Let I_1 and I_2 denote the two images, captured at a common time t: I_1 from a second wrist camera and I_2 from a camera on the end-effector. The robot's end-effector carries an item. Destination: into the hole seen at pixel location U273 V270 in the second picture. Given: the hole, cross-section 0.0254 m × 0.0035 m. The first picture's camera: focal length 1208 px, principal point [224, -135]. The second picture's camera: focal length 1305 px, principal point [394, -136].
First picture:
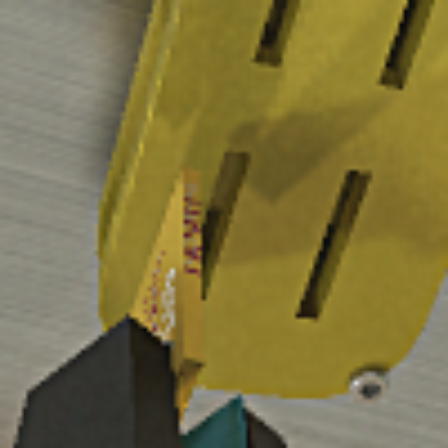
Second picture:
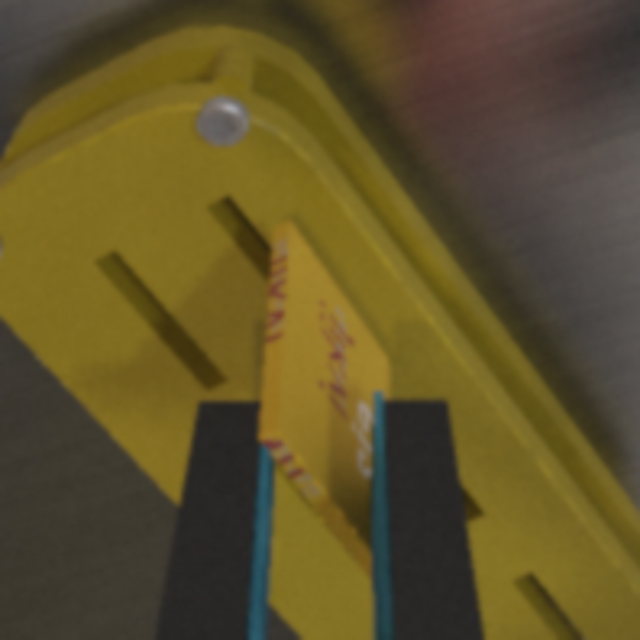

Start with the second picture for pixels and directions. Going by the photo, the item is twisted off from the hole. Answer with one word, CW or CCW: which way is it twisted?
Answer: CW
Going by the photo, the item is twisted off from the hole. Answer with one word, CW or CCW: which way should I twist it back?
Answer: CCW
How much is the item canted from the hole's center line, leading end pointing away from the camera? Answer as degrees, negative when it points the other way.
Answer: 3
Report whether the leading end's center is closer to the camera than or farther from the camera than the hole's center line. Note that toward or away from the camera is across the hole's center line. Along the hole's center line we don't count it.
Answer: Closer
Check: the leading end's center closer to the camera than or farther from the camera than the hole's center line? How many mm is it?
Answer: 3.3 mm closer
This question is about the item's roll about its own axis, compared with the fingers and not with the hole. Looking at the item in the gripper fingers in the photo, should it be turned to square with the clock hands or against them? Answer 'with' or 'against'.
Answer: with
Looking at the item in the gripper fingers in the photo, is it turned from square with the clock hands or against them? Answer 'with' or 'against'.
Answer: against
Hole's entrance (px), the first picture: [214, 229]
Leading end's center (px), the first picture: [163, 242]
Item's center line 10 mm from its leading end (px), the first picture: [163, 297]
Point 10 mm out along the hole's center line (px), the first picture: [222, 280]
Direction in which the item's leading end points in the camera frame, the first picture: [-0.04, -0.38, 0.93]
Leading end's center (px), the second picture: [332, 293]
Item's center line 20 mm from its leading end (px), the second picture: [331, 422]
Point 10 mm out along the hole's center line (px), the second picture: [266, 329]
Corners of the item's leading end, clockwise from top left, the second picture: [274, 226], [289, 218], [388, 357], [373, 364]
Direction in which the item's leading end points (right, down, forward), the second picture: [-0.04, -0.38, 0.93]
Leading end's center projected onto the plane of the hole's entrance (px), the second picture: [335, 255]
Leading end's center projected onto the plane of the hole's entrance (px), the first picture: [160, 209]
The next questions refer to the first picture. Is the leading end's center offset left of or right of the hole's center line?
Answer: Left
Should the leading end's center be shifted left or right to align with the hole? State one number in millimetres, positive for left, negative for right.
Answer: -6.8
